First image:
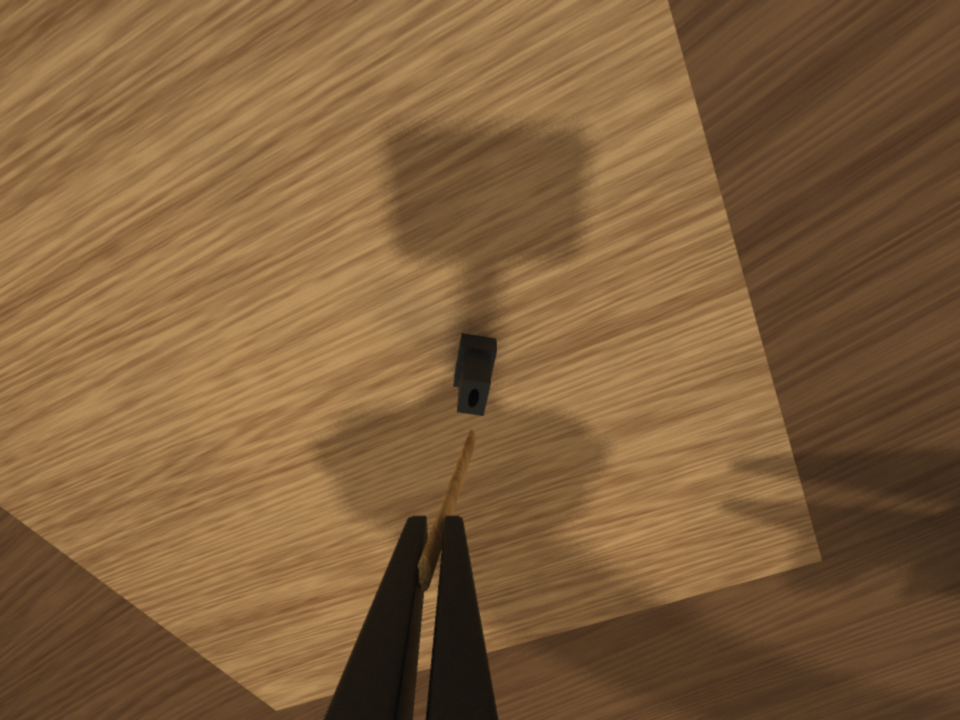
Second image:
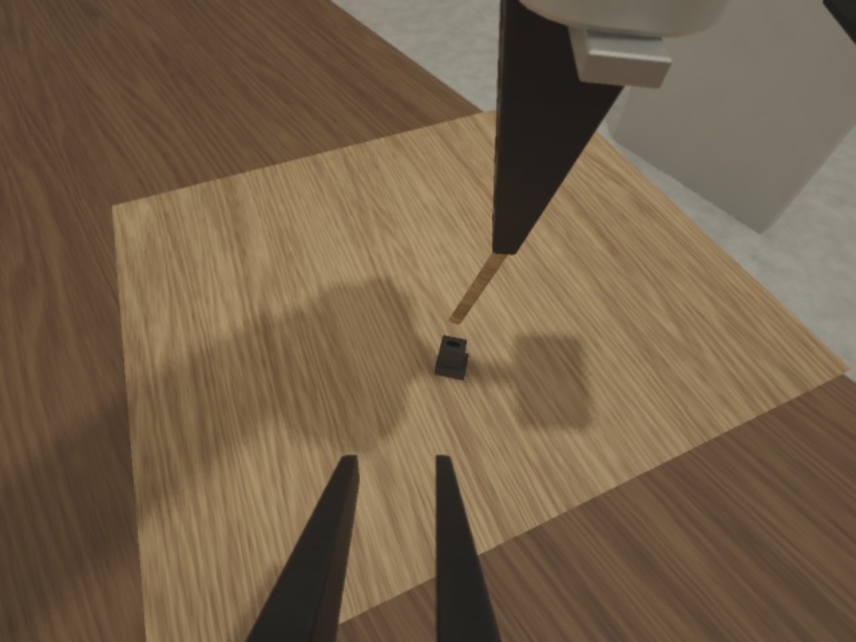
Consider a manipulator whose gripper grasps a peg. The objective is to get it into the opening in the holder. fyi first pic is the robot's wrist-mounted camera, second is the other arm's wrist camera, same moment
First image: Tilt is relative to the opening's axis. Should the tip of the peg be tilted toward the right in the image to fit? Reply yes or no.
no
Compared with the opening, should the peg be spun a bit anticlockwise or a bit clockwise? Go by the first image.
clockwise
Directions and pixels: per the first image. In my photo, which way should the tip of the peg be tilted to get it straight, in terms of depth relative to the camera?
Toward the camera
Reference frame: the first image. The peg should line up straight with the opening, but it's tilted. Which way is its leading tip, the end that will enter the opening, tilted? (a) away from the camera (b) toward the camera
a
